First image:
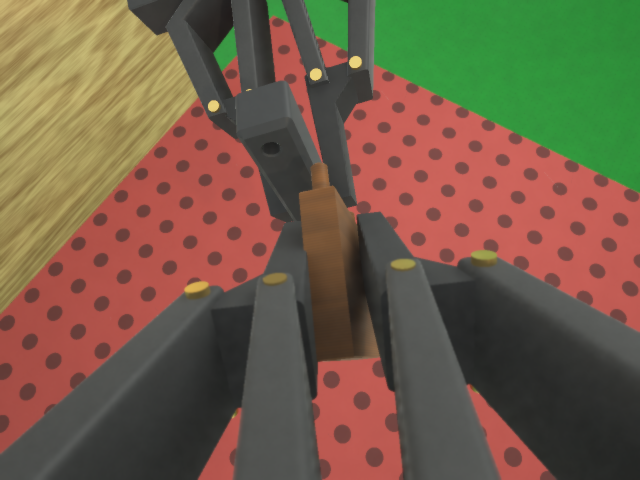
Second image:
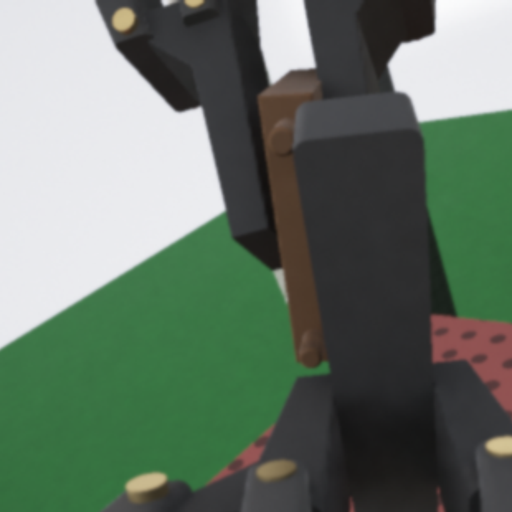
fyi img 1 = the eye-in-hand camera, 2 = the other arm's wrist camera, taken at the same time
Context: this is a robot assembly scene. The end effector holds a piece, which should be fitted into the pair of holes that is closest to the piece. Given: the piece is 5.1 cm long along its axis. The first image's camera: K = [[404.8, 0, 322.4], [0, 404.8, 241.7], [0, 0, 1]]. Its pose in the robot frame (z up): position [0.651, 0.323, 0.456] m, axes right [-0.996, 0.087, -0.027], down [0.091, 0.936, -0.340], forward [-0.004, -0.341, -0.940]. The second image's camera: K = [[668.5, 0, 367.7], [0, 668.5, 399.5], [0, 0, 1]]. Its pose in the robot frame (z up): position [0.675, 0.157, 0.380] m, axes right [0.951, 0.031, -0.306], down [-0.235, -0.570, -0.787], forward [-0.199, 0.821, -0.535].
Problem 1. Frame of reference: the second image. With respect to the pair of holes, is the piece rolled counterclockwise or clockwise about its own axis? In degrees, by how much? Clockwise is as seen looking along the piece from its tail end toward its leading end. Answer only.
counterclockwise, 1°

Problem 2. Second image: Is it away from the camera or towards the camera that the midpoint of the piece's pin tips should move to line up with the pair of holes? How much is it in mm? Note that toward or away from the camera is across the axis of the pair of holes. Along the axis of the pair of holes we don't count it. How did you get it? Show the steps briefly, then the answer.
The second image: leading end at (297, 260), pair of holes at (375, 268)
The first image: leading end at (335, 192), pair of holes at (293, 187)
Let g be the gap along the axis, d the offset away from the second image's camera, and s the offset to the right in the second image
s ≈ -13.2 mm
In the second image it looks 3.0 mm out along the axis: 0.51 g - 0.85 d - 0.1 s = 3.0
In the first image it looks 3.0 mm out along the axis: 0.81 g + 0.55 d + 0.21 s = 3.0
Solving: g = 6.0 mm, d = 1.6 mm
So: towards, 1.6 mm

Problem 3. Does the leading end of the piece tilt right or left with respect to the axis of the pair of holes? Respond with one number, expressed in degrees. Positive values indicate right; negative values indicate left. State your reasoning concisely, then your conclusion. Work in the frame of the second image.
Leading end at (297, 260)
10 mm back along its center line: (303, 241)
If it were straight, that would be at (298, 233)
The difference has a component of 4.7 px right
At about 5.4 px/mm, that's 4.7 / 5.4 = 0.9 mm
Its tail end leans asin(0.9 / 10) = 5° that way, so its leading end points left
So: -5

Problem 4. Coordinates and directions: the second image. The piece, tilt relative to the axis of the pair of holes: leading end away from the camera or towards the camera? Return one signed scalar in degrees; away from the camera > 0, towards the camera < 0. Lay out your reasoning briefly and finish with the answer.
Leading end at (297, 260)
10 mm back along its center line: (303, 241)
If it were straight, that would be at (298, 233)
The difference has a component of 8.2 px away from the camera
At about 4.9 px/mm, that's 8.2 / 4.9 = 1.7 mm
Its tail end leans asin(1.7 / 10) = 10° that way, so its leading end points towards the camera
So: -10

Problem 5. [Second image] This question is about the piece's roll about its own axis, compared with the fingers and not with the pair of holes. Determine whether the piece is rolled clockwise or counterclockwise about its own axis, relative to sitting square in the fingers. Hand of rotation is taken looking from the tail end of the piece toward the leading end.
counterclockwise
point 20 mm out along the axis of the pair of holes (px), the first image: (299, 240)
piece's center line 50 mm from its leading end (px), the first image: (354, 356)
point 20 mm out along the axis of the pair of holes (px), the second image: (369, 213)
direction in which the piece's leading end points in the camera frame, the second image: [-0.04, 0.53, -0.85]
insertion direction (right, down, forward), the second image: [0.05, 0.66, -0.75]
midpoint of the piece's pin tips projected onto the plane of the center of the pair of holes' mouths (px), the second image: (296, 278)
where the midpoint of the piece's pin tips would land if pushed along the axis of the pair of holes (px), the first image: (332, 177)

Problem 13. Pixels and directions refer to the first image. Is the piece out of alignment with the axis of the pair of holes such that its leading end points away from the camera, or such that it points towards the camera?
towards
